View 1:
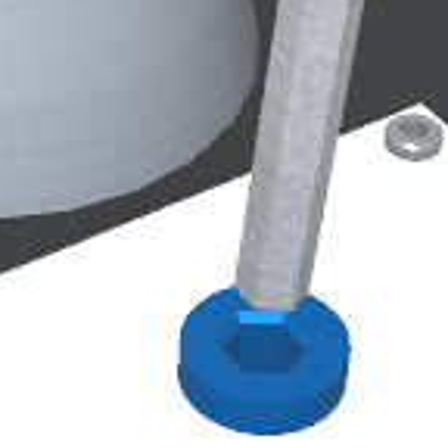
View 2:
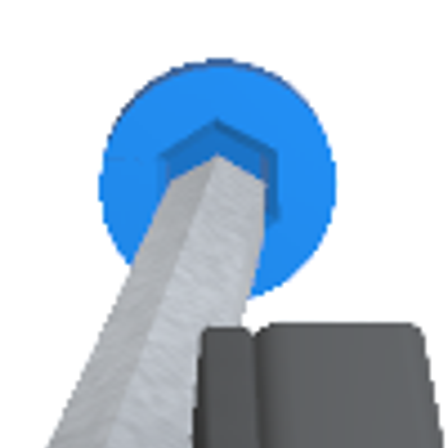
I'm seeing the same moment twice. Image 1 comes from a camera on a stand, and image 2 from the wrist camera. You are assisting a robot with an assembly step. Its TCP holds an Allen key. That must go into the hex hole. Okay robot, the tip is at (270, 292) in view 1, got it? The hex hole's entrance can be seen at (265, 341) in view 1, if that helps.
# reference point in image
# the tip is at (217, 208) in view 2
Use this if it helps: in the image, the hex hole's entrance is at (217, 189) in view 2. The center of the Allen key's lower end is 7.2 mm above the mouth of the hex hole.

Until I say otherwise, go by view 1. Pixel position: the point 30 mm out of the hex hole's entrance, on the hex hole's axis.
(285, 121)
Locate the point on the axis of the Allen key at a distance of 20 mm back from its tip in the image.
(298, 134)
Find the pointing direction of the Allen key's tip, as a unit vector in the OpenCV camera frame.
[-0.06, 0.75, 0.66]
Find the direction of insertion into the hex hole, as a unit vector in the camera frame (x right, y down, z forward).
[0.01, 0.69, 0.72]
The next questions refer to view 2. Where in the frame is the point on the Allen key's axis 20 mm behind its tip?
(192, 281)
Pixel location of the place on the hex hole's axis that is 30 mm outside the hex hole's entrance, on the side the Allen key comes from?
(227, 282)
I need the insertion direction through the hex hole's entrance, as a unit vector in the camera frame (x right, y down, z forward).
[0.04, -0.36, 0.93]
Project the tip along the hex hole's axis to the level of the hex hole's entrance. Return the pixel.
(216, 188)
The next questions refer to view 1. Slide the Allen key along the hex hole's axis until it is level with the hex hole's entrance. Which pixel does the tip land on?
(266, 341)
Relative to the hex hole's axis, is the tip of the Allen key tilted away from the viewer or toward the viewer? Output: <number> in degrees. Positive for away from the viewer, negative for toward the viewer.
-5
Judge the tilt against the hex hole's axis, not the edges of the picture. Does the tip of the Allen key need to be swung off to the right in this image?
Yes.
